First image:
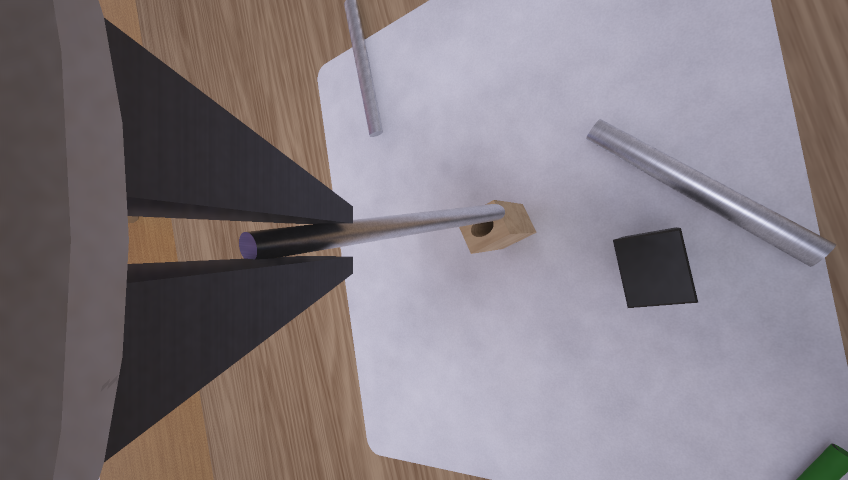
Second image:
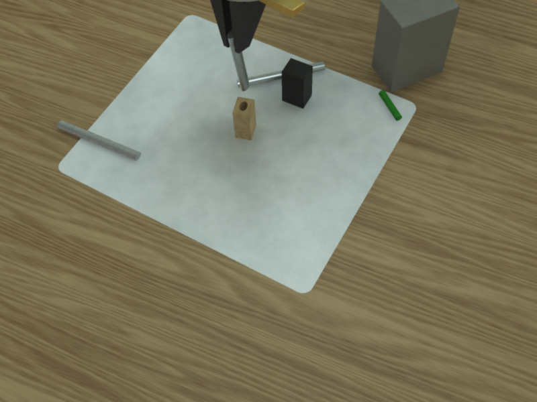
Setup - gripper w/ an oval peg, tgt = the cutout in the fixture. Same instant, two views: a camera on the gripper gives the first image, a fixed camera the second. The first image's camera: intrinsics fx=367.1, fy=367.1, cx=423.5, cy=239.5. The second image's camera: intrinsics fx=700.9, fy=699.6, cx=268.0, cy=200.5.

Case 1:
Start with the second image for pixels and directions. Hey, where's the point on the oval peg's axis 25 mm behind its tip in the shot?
(241, 72)

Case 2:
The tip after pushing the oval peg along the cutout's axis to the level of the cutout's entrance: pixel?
(246, 96)

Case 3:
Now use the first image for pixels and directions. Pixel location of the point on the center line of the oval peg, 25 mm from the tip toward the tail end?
(447, 218)

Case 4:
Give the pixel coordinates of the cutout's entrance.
(482, 227)

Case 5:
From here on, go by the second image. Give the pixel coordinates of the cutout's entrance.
(243, 106)

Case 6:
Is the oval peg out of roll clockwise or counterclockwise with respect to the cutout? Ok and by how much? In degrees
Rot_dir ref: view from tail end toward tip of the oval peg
25 degrees clockwise

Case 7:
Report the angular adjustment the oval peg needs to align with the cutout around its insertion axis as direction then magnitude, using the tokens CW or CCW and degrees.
CCW 25

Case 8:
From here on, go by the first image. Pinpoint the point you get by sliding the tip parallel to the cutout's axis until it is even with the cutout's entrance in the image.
(505, 213)

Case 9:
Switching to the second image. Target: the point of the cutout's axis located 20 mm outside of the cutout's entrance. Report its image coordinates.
(241, 91)

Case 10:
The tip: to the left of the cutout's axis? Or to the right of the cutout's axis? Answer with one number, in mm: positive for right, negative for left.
3.1

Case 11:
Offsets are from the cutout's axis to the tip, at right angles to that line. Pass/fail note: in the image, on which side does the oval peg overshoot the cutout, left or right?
Right

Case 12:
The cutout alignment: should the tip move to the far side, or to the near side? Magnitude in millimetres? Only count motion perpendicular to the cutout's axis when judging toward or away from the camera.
10.9 mm to the near side

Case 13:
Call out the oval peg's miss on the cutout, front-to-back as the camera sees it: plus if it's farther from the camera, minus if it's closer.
+10.9 mm

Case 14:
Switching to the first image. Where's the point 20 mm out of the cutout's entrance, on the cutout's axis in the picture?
(458, 227)

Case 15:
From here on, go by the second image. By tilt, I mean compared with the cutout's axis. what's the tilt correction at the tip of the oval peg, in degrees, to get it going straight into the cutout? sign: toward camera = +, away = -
+13°

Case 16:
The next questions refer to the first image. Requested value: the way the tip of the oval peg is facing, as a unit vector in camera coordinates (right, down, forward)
[0.70, -0.13, 0.70]

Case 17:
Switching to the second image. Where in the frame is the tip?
(245, 86)

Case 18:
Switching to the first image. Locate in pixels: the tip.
(493, 212)

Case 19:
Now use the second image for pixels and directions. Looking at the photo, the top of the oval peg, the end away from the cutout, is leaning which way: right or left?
left

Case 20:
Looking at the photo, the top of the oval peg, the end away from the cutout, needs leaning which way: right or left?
right

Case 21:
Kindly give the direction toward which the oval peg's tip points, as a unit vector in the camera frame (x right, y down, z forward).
[0.08, 0.31, 0.95]
